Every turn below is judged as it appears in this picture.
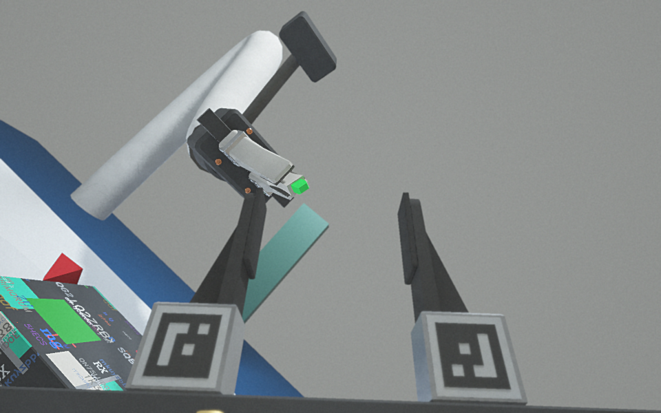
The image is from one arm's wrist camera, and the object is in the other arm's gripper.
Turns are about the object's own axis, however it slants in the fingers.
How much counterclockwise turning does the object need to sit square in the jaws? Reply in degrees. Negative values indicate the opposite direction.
+16
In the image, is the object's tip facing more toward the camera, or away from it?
toward
